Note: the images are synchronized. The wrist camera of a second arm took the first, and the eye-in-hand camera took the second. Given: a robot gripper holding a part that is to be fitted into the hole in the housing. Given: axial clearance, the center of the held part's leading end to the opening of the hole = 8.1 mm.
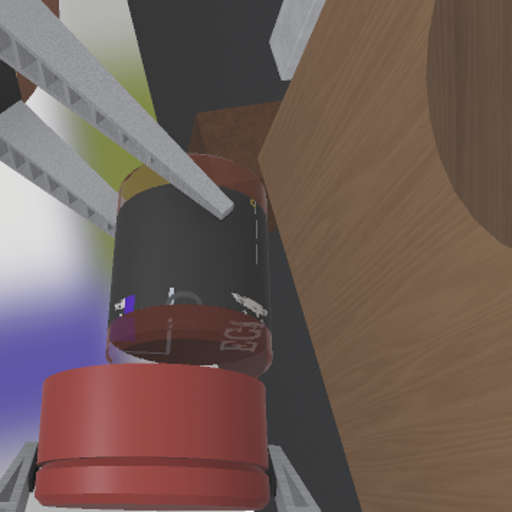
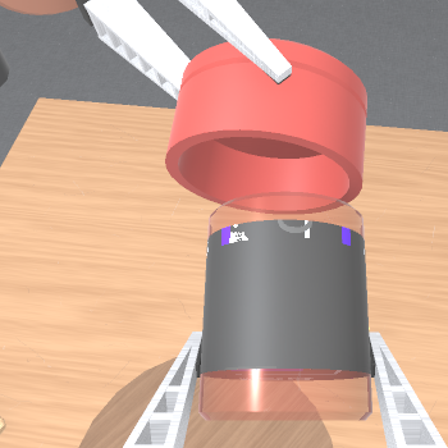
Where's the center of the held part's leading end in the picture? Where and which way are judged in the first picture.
(187, 367)
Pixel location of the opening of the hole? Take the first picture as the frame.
(153, 389)
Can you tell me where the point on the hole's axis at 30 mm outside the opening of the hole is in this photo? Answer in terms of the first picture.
(155, 285)
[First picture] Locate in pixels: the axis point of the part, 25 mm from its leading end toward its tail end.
(189, 289)
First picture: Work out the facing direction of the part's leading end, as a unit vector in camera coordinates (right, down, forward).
[-0.05, 0.89, -0.45]
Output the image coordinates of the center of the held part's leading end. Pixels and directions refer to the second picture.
(286, 217)
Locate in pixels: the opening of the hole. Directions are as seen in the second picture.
(263, 178)
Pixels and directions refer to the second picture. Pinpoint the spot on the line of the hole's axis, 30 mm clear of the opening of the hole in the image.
(251, 274)
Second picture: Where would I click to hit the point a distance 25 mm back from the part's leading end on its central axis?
(285, 296)
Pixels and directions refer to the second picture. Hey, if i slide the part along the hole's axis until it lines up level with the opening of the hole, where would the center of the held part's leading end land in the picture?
(288, 193)
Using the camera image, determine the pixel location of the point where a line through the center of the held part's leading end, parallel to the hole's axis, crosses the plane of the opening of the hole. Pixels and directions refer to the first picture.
(188, 395)
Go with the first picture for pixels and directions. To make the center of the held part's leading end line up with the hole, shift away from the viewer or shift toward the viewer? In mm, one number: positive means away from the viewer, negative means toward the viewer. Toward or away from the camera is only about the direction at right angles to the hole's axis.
-8.0
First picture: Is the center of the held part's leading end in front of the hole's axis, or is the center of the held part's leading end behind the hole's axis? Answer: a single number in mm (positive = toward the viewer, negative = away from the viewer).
-8.0
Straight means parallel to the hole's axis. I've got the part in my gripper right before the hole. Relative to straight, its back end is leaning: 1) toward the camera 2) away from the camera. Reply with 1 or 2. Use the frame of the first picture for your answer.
2
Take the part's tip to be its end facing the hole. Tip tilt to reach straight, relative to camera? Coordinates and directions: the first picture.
6° away from the camera.
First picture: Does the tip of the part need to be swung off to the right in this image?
Yes.
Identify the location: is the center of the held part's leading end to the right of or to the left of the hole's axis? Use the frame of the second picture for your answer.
right
